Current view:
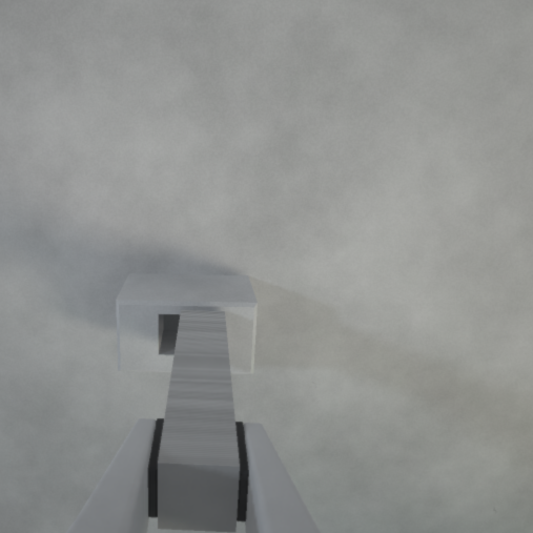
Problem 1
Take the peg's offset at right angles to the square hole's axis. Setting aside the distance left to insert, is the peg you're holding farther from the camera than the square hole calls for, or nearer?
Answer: Nearer
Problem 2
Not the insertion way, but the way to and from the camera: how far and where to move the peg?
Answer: 3.3 mm farther from the camera
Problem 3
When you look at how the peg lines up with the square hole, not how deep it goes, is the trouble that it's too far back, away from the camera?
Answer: No
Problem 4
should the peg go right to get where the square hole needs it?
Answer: no
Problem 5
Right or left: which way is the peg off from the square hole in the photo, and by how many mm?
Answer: Right, 9.2 mm
